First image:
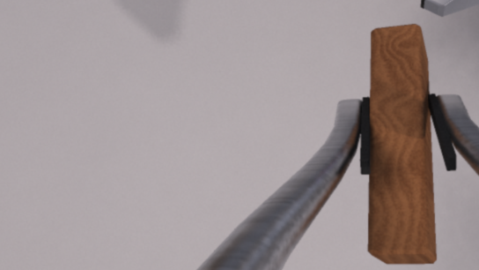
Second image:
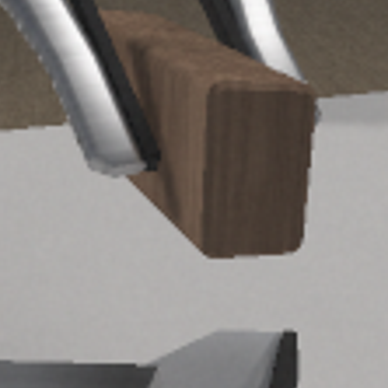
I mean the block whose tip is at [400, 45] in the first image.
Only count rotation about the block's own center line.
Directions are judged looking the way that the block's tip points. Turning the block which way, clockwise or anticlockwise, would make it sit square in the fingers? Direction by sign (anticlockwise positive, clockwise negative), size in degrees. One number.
-10
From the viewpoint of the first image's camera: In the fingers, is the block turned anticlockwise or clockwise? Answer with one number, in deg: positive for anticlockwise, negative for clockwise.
10
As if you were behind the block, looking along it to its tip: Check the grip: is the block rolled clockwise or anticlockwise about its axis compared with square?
Anticlockwise
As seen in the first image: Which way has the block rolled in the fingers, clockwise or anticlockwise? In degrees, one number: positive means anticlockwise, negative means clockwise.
10
